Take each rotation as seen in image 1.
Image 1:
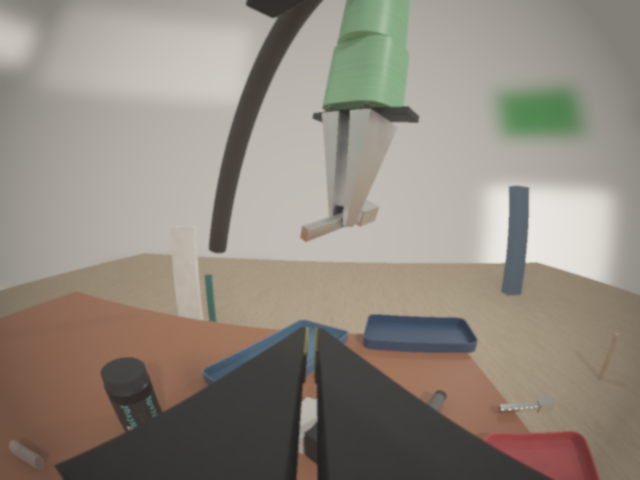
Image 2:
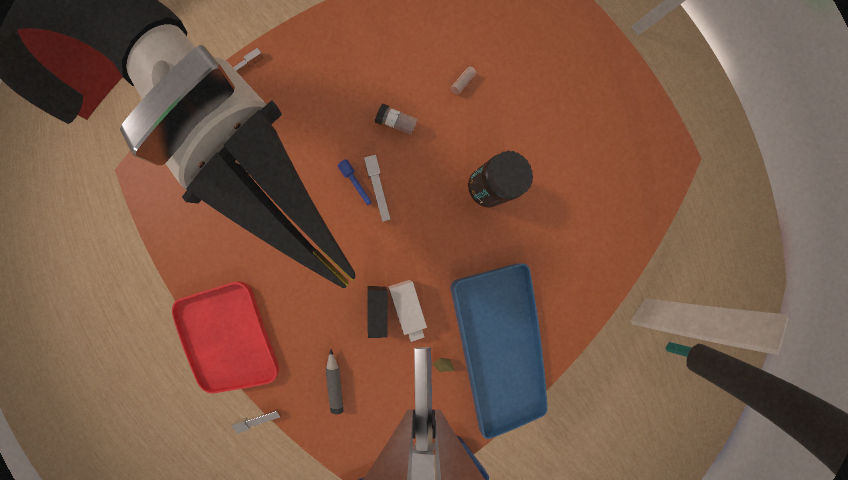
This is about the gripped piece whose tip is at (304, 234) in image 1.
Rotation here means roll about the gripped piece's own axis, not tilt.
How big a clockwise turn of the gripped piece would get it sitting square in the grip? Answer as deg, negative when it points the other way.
-16
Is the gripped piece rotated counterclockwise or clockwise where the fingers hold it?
clockwise
